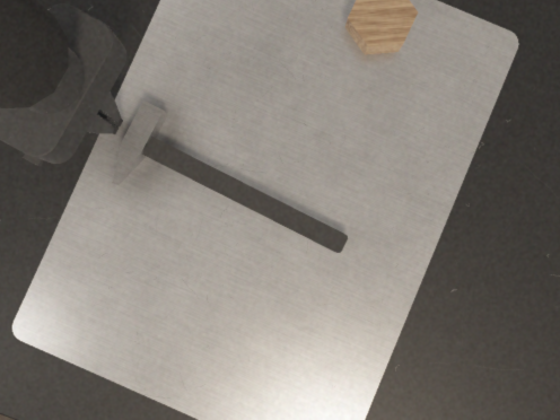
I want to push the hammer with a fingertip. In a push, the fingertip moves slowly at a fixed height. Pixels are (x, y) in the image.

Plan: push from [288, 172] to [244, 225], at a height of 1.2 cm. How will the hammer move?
It slides, and turns clockwise by about 20° (seen from above).
